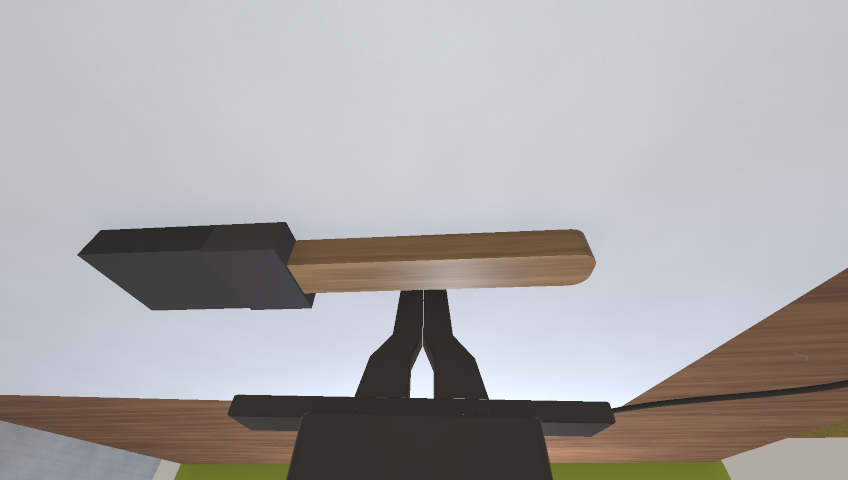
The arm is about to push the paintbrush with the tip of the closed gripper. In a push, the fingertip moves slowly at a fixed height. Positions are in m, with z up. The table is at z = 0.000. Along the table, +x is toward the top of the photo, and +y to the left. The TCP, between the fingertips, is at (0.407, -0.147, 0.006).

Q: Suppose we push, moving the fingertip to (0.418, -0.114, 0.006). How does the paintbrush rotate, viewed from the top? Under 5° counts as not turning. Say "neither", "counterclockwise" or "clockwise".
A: counterclockwise

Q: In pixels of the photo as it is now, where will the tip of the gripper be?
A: (339, 272)
